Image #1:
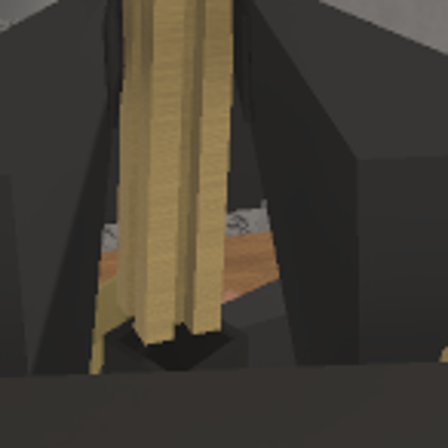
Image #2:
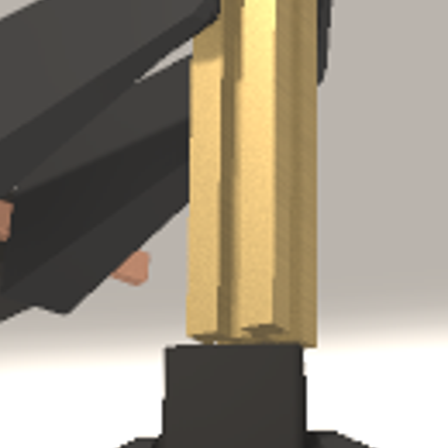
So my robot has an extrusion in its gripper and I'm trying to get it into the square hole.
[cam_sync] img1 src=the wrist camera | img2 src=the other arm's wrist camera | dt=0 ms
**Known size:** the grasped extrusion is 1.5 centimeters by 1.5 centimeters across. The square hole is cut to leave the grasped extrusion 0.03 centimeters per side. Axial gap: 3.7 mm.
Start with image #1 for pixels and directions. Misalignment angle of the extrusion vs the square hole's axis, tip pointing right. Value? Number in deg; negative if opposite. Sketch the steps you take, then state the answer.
Tip at (167, 314)
50 mm back along its center line: (175, 63)
If it were straight, that would be at (168, 67)
The difference has a component of 6.7 px right
At about 5.67 px/mm, that's 6.7 / 5.67 = 1.2 mm
Its back end leans asin(1.2 / 50) = 1° that way, so its tip points left
Answer: -1
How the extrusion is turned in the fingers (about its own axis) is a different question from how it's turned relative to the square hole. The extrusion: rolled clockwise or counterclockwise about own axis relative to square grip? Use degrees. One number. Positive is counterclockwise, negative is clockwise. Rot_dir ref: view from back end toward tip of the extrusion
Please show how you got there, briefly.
Across its tip, its midline runs from (130, 322) to (203, 307)
Square in the fingers, that would run from (127, 313) to (207, 316)
So it's rolled about 22° counterclockwise
Answer: 22
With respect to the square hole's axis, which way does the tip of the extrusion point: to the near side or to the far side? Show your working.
If it were straight, the extrusion would be seen about 56° from end-on
It's seen about 58° from end-on
Its back end leans 58 - 56 = 2° to the far side, so its tip points to the near side
Answer: Near side
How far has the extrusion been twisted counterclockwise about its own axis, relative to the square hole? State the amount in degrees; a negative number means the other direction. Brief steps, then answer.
Across its tip, its midline runs from (130, 322) to (203, 307)
Matched to the square hole, that would run from (139, 330) to (193, 299)
So it's rolled about 24° clockwise
Answer: -24
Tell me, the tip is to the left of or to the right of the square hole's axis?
Left
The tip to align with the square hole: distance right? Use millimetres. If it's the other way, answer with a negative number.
1.6
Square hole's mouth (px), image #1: (175, 337)
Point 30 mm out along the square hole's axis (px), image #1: (176, 193)
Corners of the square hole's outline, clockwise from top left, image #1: (117, 337), (173, 302), (233, 336), (177, 375)
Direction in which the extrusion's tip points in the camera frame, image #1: [-0.02, 0.97, 0.24]
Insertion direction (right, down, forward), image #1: [0.00, 0.96, 0.27]
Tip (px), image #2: (252, 341)
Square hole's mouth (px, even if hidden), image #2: (238, 365)
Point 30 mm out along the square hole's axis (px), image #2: (239, 187)
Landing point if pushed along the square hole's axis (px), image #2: (252, 364)
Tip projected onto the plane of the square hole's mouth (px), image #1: (167, 331)
